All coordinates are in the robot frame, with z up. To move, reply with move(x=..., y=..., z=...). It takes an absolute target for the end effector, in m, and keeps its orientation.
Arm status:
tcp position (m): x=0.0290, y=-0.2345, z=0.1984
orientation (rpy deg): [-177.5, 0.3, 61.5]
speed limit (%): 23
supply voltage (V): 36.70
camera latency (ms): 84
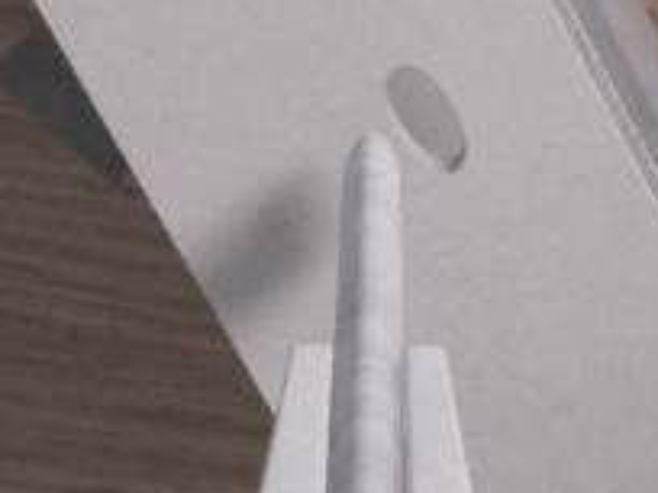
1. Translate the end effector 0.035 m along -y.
move(x=0.0290, y=-0.2695, z=0.1984)
